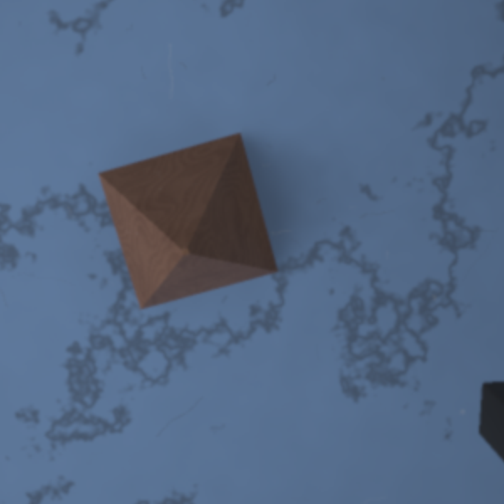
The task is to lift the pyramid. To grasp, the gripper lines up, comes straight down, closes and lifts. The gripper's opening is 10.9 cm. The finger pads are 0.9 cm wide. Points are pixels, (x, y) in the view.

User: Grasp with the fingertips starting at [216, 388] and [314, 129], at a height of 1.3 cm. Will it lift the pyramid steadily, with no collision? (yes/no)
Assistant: no
